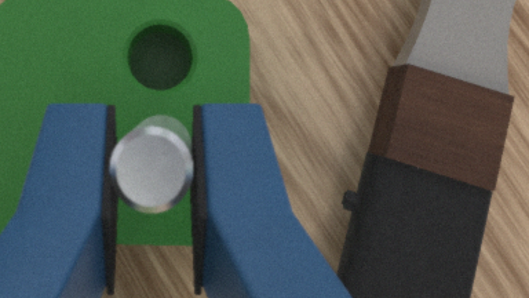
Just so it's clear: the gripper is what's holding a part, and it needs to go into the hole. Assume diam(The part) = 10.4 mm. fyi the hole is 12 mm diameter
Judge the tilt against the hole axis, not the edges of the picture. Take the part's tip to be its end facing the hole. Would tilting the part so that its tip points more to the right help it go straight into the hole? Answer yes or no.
no
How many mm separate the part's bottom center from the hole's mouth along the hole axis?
Unclear from nearly end-on: roughly 0 to 13 mm. A side view would help.
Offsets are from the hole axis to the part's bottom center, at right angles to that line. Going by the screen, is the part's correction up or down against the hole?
The correction is up on the screen.
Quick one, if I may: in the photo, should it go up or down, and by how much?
Up, 15 mm
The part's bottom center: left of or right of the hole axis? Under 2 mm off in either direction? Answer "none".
none
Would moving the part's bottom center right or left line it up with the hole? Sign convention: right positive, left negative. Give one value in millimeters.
0
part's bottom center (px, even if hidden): [161, 145]
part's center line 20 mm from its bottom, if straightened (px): [161, 152]
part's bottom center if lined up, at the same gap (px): [160, 55]
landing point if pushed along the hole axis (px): [161, 144]
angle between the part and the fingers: 48°
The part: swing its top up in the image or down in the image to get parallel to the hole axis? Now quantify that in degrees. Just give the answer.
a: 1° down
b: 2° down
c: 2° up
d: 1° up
c
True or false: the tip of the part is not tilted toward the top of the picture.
False
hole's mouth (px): [160, 56]
